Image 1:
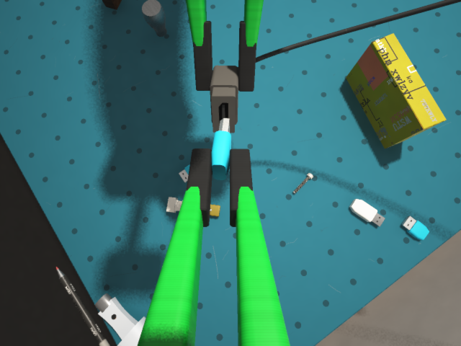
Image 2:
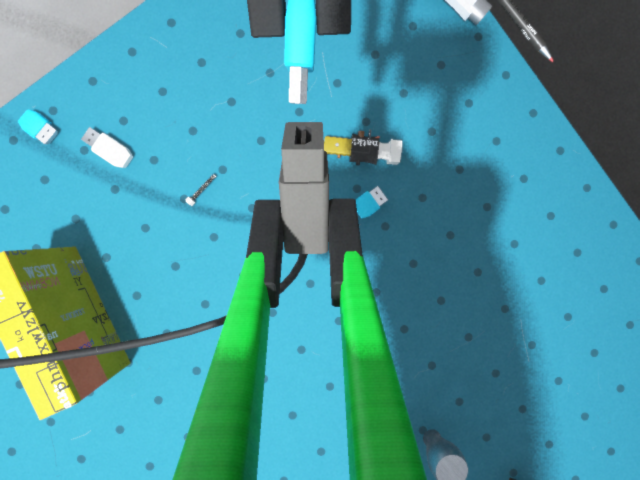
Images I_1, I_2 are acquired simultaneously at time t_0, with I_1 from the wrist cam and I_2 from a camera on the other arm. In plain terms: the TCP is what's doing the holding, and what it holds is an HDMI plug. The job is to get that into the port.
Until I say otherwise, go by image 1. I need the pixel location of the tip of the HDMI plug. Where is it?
[225, 127]

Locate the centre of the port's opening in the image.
[223, 115]

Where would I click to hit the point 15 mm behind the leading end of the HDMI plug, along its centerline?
[221, 152]

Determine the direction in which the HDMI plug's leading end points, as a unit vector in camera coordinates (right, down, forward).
[0.09, -0.87, 0.49]

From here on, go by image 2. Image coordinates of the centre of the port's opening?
[303, 134]

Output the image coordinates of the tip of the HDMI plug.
[298, 103]

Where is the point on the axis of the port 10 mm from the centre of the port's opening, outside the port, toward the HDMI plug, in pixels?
[302, 100]

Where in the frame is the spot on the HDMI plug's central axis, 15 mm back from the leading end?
[300, 45]

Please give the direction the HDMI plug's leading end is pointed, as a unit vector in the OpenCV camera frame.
[-0.06, 0.94, 0.35]

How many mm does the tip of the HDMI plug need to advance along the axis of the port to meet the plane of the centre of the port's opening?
8.5 mm

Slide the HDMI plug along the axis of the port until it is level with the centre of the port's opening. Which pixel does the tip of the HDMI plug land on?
[299, 132]

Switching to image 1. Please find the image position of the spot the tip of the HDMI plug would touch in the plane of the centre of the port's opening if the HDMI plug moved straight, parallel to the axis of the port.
[225, 118]

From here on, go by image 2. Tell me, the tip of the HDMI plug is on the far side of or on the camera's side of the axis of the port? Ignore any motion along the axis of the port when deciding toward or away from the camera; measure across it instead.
far side

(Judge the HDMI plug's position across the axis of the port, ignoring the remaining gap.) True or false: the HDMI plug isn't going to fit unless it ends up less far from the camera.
True

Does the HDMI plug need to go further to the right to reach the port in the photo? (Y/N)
Y

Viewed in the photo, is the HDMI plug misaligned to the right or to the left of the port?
Left

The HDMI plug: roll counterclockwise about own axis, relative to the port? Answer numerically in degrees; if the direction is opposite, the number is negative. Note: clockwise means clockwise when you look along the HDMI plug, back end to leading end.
0

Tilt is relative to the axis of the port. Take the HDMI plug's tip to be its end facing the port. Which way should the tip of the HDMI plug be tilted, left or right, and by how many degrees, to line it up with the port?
Right, 5 degrees

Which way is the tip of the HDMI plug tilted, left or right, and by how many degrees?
Left, 5 degrees

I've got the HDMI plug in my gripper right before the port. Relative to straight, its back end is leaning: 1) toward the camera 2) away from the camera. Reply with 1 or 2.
2

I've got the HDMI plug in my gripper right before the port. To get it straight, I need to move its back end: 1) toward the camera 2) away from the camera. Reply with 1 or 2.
1
